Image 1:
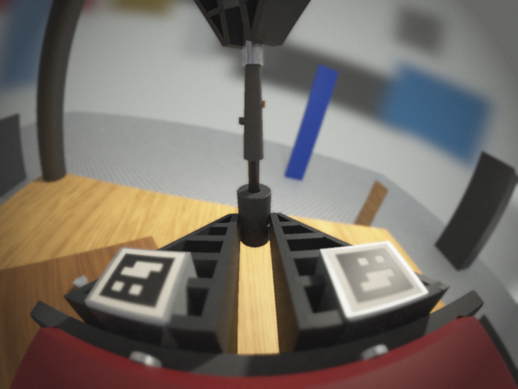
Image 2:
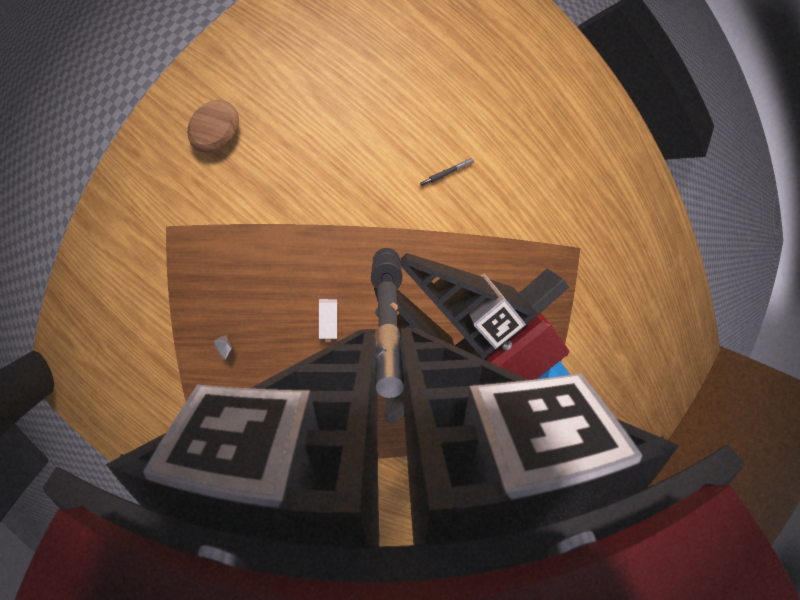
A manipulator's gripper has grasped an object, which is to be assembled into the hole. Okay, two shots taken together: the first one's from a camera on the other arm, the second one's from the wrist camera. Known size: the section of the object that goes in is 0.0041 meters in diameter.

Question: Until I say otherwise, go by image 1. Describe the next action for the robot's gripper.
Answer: It's lined up and straight, so guide it straight in.
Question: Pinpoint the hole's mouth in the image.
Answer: x=254, y=190
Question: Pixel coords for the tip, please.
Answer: x=254, y=189
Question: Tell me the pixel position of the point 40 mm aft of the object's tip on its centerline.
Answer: x=253, y=73
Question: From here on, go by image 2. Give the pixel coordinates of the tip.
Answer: x=386, y=278
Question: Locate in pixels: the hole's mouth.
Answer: x=386, y=278
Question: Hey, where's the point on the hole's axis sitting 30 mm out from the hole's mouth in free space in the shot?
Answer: x=387, y=312
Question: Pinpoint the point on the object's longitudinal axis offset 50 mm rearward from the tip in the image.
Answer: x=388, y=349
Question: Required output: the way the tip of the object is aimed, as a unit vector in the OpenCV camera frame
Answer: [-0.05, -0.41, 0.91]
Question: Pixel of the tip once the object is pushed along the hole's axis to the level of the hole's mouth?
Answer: x=386, y=278
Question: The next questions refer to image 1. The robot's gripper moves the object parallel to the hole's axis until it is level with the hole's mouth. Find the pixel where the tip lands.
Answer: x=254, y=190
